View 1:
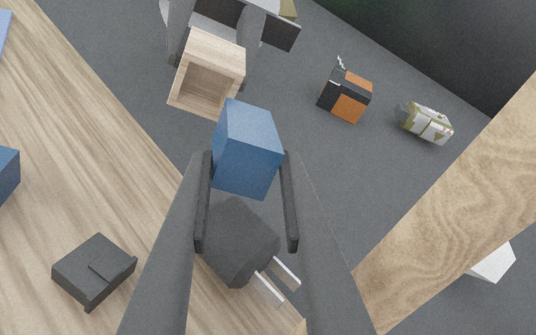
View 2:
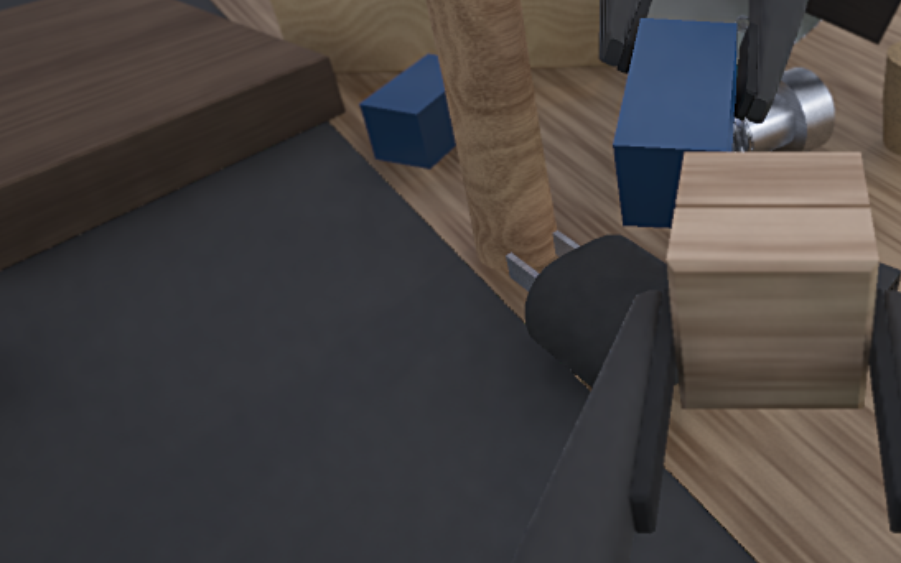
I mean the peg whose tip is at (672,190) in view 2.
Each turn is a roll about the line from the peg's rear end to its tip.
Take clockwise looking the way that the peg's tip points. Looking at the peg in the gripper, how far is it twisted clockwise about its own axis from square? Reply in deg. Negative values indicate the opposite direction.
20
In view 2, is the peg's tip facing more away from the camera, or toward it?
Toward
